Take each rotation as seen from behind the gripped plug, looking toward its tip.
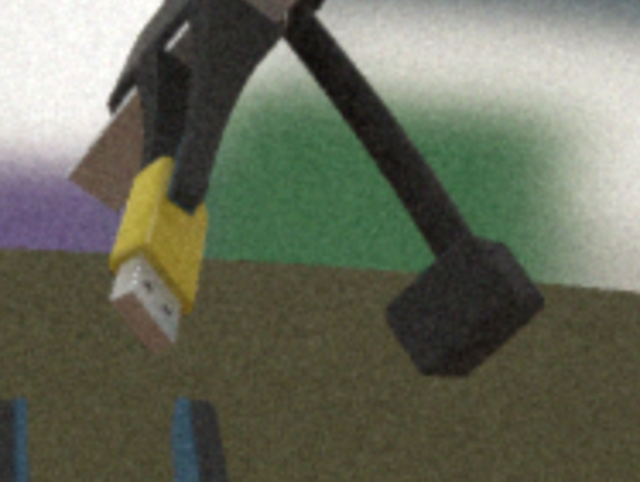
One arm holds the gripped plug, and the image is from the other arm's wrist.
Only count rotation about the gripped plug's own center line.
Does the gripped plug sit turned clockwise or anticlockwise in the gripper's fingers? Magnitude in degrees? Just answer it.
anticlockwise, 18 deg
